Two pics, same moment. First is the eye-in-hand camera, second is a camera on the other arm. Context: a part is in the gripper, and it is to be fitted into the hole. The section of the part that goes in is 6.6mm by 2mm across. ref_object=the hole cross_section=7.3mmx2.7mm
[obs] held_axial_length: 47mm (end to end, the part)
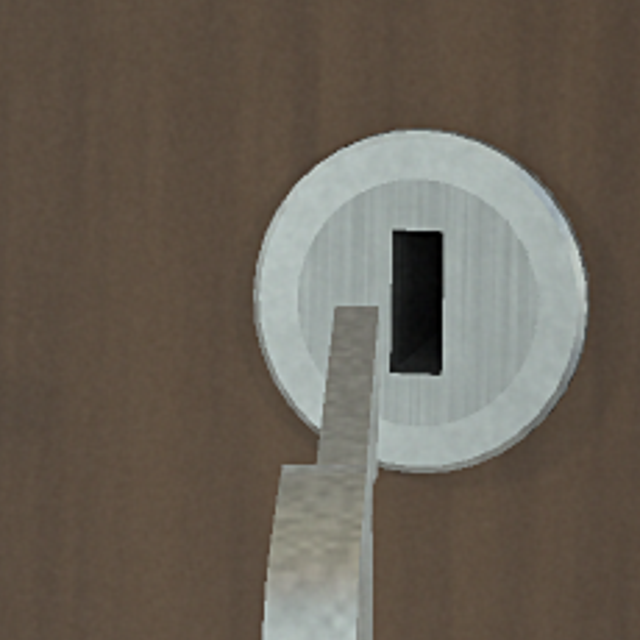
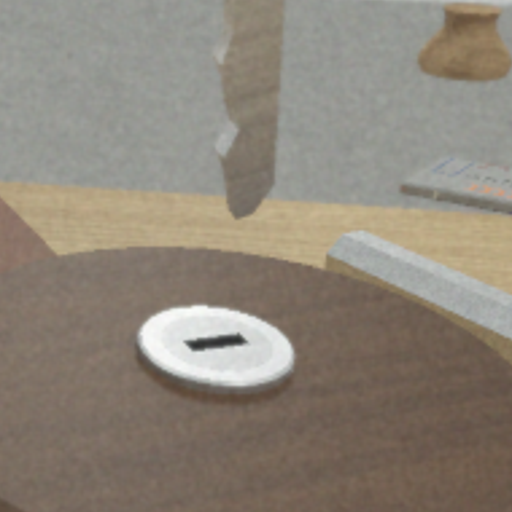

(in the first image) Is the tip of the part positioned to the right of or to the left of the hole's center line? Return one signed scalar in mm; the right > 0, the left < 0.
0
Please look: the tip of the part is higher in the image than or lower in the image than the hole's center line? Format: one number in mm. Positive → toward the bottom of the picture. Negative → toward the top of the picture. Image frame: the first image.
0
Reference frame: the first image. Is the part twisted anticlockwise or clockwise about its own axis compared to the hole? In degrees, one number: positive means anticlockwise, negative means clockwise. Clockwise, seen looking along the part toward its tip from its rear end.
0.0
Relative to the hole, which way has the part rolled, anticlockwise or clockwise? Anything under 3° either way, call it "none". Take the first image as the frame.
none
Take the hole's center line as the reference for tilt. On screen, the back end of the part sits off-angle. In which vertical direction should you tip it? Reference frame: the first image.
Up
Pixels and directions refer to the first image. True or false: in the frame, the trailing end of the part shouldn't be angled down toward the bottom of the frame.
True
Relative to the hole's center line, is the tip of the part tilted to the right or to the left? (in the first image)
Left
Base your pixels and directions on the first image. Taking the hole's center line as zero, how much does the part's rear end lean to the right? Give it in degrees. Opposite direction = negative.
+9.1
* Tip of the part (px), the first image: (359, 350)
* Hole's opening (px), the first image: (417, 302)
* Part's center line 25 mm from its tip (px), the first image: (336, 599)
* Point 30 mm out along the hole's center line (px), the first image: (289, 399)
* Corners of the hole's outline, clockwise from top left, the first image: (392, 229), (444, 231), (441, 375), (390, 372)
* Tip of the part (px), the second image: (240, 211)
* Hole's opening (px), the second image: (216, 342)
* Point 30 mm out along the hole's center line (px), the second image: (261, 83)
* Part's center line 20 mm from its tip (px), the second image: (246, 47)
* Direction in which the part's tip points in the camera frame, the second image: [0.09, 0.67, 0.74]
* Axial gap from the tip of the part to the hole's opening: 16 mm
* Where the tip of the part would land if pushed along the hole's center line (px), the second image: (217, 343)
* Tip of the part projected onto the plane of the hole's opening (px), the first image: (421, 303)
